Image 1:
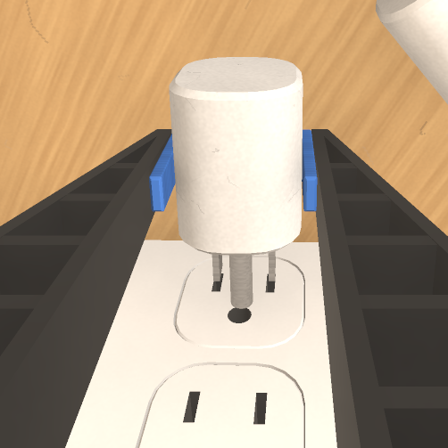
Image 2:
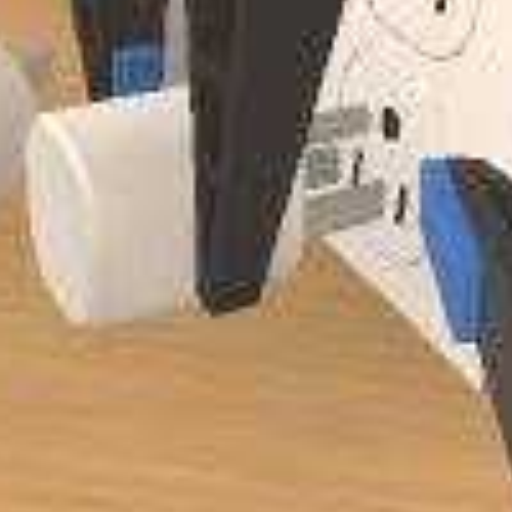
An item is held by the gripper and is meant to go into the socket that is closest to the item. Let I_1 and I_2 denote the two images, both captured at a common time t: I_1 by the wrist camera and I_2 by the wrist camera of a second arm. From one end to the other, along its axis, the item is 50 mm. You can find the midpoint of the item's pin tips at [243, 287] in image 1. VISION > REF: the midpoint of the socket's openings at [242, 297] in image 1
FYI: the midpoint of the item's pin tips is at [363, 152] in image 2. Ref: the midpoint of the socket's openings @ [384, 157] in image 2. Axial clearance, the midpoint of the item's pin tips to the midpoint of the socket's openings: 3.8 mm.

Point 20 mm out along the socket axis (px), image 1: [238, 224]
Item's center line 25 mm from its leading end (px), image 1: [240, 187]
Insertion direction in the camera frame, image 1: [0.01, 0.91, 0.41]
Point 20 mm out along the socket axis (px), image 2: [273, 175]
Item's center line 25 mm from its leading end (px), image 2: [218, 186]
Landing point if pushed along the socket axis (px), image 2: [383, 149]
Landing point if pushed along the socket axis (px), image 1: [244, 300]

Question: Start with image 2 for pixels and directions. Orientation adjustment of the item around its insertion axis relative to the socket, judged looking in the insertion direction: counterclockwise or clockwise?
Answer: clockwise

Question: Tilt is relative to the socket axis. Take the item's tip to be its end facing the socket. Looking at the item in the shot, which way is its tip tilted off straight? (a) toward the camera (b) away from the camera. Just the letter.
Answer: a

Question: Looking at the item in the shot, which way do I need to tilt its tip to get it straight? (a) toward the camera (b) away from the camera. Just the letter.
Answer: b

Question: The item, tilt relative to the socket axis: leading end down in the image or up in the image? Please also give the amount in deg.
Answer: 4° up

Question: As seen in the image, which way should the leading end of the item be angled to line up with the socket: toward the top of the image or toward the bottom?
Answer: bottom

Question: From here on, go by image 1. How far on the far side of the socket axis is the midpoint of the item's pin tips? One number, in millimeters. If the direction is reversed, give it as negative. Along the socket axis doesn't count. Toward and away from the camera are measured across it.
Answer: -1
